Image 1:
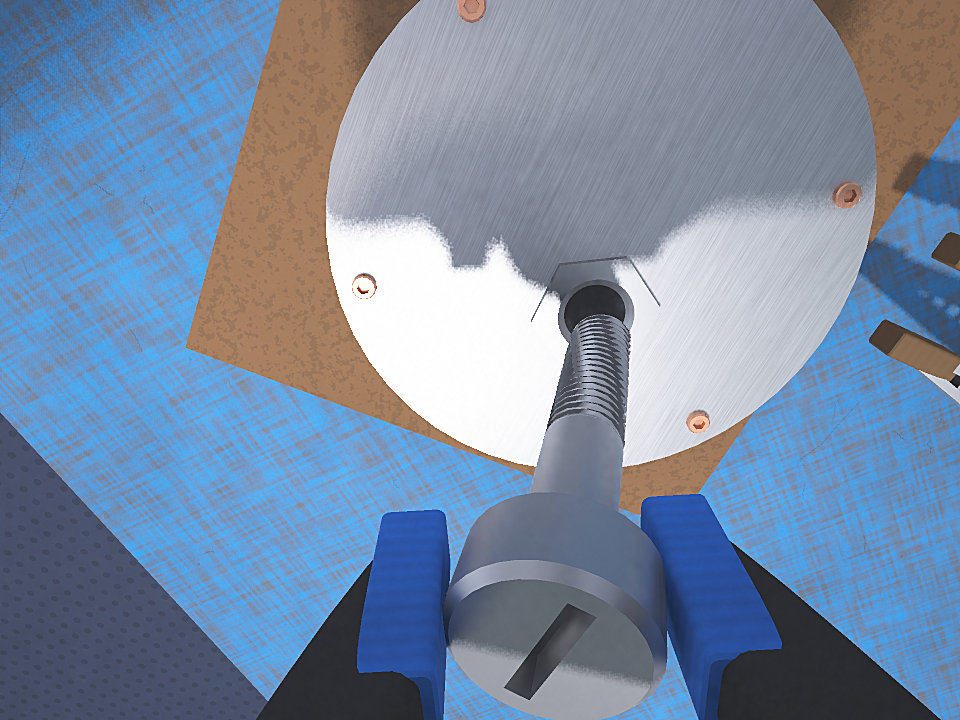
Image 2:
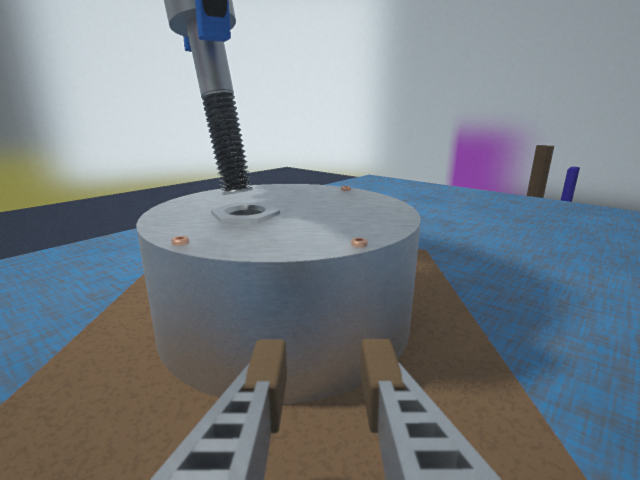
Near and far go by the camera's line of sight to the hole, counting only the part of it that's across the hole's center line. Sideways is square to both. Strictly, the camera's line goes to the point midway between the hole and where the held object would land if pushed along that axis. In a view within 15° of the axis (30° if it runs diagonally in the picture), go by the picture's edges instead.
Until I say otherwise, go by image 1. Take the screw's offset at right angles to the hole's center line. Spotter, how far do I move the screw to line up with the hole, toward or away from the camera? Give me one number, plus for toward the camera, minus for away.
+3 mm

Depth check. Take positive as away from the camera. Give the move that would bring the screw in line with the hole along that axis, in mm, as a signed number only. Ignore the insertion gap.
-3

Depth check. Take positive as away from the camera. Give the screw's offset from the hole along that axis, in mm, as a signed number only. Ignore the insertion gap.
+3

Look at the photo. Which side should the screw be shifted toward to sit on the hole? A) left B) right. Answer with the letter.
B

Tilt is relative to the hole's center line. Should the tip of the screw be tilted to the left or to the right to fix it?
The tip should be tilted to the left.

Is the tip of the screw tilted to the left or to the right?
The tip is tilted to the right.

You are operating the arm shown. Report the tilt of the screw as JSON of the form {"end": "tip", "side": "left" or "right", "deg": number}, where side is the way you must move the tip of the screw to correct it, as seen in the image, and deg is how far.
{"end": "tip", "side": "left", "deg": 15}
